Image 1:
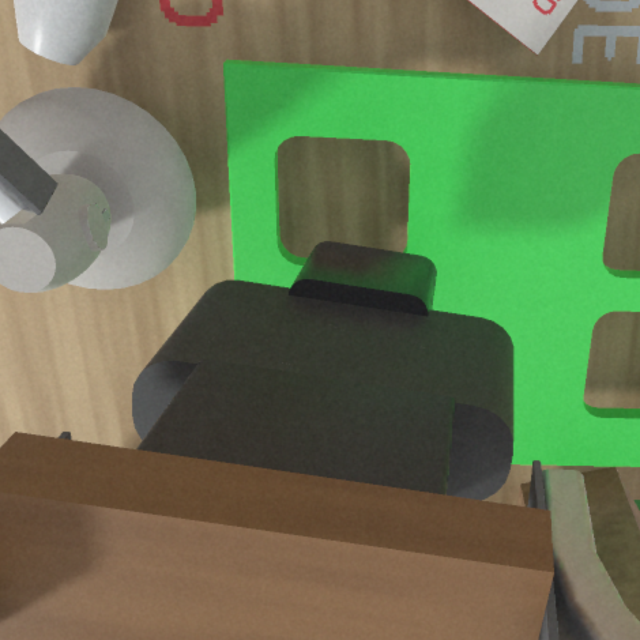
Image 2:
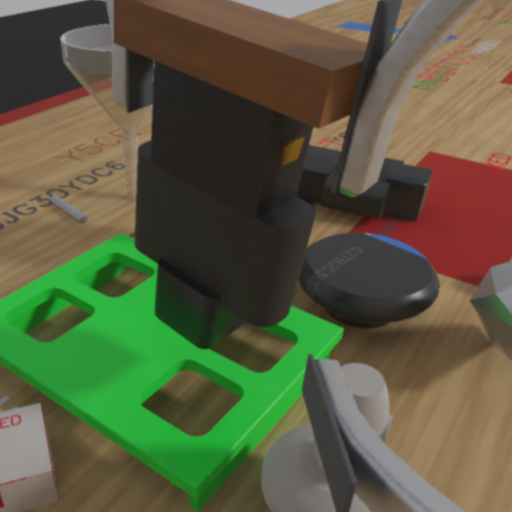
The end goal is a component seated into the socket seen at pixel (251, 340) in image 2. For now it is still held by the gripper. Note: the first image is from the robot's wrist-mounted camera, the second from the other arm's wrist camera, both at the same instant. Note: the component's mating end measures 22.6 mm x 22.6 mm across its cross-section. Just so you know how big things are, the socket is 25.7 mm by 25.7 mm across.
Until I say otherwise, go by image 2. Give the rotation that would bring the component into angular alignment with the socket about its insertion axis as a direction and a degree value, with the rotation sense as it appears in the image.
anticlockwise 5 deg
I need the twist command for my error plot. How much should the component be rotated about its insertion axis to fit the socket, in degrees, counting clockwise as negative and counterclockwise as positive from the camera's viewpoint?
5°
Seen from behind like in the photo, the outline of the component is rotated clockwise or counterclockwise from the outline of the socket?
clockwise
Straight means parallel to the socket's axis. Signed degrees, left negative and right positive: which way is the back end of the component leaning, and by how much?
+6°
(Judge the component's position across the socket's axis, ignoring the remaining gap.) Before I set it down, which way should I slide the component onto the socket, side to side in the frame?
Right
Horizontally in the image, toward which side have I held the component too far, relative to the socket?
The left.
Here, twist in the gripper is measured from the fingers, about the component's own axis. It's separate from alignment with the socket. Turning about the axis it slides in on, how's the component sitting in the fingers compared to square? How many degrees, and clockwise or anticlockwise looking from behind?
5 degrees clockwise
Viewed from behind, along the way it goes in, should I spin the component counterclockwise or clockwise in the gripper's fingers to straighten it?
counterclockwise
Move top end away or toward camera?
away
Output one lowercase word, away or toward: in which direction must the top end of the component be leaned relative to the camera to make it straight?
away
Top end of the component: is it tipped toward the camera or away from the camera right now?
toward
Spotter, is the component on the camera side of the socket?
Yes
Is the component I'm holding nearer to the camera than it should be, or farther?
It's nearer than it should be.
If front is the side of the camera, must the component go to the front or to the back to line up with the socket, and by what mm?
To the back, 13.7 mm.
